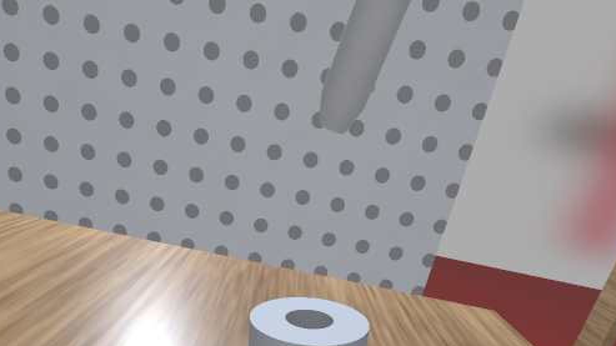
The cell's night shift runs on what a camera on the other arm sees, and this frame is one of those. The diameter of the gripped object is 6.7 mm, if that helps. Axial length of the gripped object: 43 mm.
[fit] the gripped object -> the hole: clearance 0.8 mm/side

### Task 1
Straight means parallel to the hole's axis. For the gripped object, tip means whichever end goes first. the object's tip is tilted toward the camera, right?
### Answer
no
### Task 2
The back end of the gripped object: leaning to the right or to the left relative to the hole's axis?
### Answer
Right
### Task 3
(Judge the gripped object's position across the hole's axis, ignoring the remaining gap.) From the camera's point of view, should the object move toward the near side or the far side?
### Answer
Toward the near side.
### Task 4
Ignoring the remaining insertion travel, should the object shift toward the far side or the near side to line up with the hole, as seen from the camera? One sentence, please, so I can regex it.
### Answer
It should shift toward the near side.
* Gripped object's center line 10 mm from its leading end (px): [361, 54]
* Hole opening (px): [309, 318]
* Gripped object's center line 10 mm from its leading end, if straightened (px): [339, 49]
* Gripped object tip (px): [331, 127]
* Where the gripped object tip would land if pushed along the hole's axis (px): [313, 310]
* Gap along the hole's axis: 29.6 mm
